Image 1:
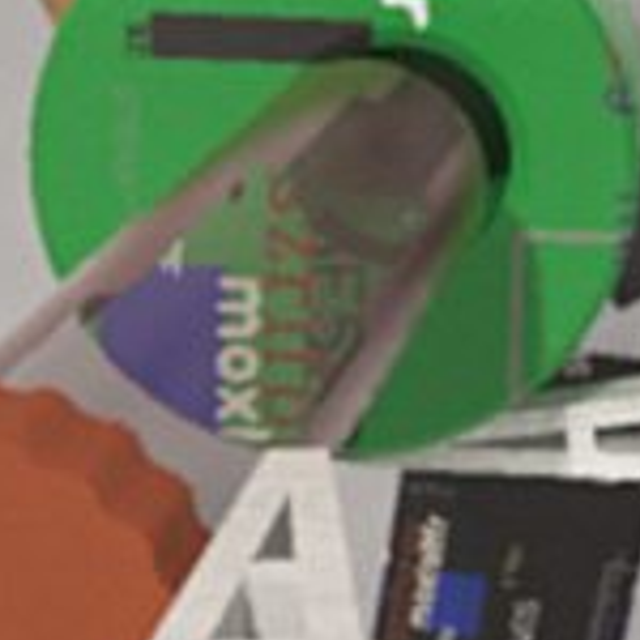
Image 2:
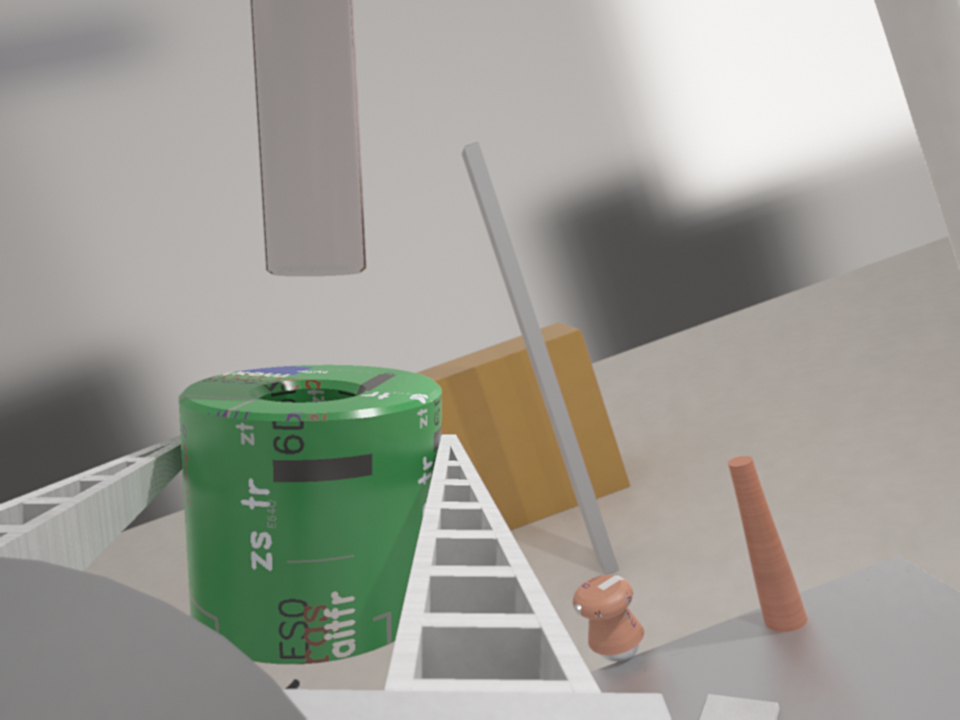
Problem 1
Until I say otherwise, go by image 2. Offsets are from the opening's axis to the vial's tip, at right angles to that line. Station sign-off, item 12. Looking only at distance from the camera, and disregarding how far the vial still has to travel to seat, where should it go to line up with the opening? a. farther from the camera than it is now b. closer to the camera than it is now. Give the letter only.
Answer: a

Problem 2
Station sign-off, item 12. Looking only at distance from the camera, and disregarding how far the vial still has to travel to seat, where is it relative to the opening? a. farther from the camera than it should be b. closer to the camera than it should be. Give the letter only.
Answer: b

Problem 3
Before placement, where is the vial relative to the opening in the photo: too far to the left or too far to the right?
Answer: It's too far to the right.

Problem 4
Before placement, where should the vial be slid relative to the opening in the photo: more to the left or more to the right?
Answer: It should be slid more to the left.

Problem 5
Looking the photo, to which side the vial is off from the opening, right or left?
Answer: Right

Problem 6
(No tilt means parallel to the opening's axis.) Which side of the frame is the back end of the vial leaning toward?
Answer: Left

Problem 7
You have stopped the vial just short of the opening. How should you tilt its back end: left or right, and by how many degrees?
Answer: Right, 2°

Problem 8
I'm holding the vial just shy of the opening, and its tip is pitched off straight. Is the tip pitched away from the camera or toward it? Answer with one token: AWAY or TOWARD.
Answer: TOWARD

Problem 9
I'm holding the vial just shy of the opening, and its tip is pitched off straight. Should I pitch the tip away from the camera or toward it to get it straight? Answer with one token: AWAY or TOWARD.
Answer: AWAY

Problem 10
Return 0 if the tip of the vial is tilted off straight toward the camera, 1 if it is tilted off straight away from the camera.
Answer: 0
